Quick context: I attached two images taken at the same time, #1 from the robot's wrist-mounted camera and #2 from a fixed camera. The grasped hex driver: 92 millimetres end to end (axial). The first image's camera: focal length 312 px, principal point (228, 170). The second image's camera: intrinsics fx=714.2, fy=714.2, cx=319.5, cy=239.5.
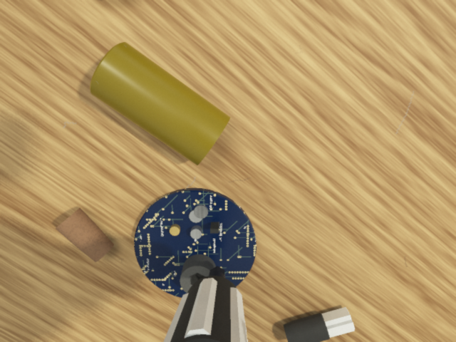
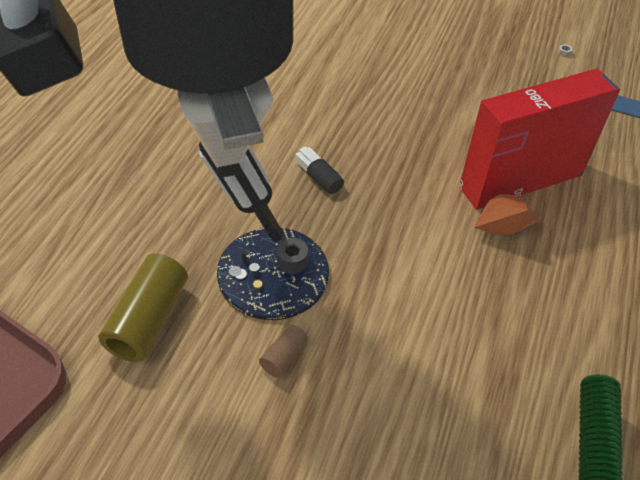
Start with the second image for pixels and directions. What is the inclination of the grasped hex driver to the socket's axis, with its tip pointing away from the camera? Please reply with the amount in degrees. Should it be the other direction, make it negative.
5
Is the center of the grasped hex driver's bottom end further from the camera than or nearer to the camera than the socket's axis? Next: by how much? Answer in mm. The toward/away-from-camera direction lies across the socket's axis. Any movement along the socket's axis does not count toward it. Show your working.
The second image: tip at (277, 236), socket at (292, 249)
The first image: tip at (217, 274), socket at (197, 281)
Let g be the gap along the axis, d the offset away from the second image's camera, and s the offset to the right in the second image
s ≈ -8.7 mm
In the second image it looks 8.2 mm out along the axis: 0.62 g + 0.78 d + 0.01 s = 8.2
In the first image it looks 9.4 mm across the axis (right is positive): 0.99 d - 0.11 s = 9.4
Solving: g = 2.6 mm, d = 8.5 mm
=> 8.5 mm further
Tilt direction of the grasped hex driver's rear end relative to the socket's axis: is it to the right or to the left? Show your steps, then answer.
Tip at (277, 236)
50 mm back along its center line: (247, 187)
If it were straight, that would be at (275, 177)
The difference has a component of 28.3 px to the left
At about 1.85 px/mm, that's 28.3 / 1.85 = 15.3 mm
Its rear end leans asin(15.3 / 50) = 18° that way, so its tip points to the right
=> Left
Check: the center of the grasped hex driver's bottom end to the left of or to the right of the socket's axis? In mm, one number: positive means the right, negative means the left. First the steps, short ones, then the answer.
Tip at (277, 236), socket at (292, 249)
Gap along the axis ≈ 2.6 mm
Pushed straight in, it lands at (277, 239)
Its miss has a component of 14.7 px to the left
Scale that way ≈ 1.68 px/mm
Offset = 14.7 / 1.68 = 8.8 mm
=> -8.8
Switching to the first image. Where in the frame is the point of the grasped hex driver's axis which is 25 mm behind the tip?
(215, 290)
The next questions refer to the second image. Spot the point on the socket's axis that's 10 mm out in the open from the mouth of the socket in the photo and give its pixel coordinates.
(292, 239)
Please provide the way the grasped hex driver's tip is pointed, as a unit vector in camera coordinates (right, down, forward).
[0.27, 0.53, 0.80]
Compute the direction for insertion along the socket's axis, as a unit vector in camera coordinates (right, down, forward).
[-0.03, 0.63, 0.77]
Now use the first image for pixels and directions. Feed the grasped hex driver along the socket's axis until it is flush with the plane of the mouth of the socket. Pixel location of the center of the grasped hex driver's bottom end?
(217, 271)
